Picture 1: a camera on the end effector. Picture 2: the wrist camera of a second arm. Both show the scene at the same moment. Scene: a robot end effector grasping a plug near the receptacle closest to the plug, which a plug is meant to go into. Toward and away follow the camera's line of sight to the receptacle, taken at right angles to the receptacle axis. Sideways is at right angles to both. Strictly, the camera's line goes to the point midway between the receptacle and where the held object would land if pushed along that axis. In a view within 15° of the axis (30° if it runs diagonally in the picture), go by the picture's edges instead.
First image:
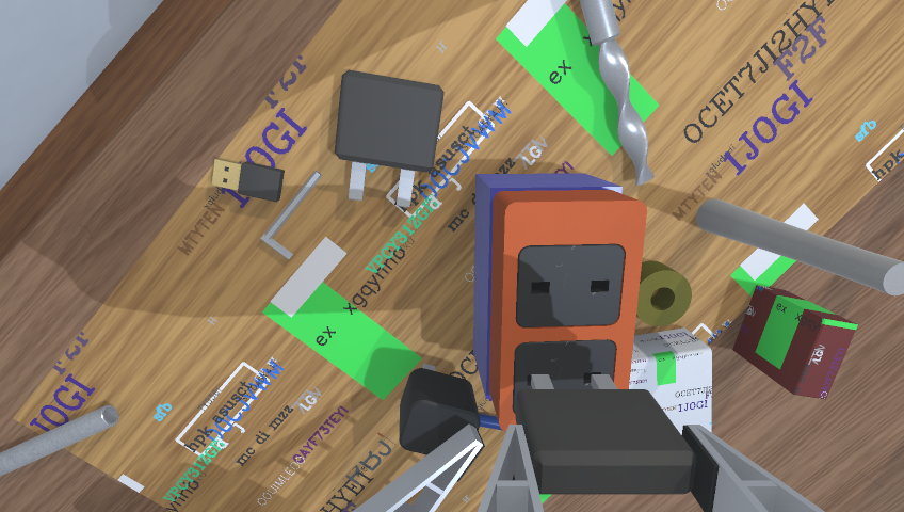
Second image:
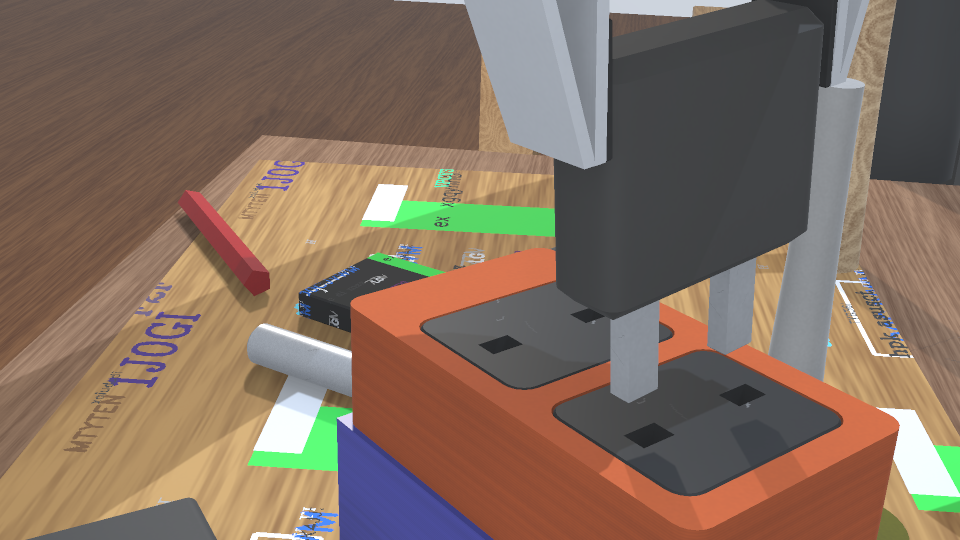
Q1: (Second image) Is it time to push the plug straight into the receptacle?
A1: Not yet. Tilt the plug's tail end 3.9 degrees right and 2.8 degrees to the far side, pivoting on its tip. Move the plug 0.31 cm right and 0.22 cm to the near side. Then slide it straight in.
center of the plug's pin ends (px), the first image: (569, 378)
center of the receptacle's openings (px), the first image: (564, 378)
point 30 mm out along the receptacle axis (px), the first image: (590, 424)
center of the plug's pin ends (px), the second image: (683, 369)
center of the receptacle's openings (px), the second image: (697, 414)
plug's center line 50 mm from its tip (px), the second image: (693, 65)
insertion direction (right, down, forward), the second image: [-0.03, 0.92, 0.40]
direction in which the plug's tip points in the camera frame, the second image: [0.05, 0.90, 0.43]
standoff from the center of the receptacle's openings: 0.66 cm
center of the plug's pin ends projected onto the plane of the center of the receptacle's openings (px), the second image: (679, 404)
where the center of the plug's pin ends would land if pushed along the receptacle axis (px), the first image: (564, 370)
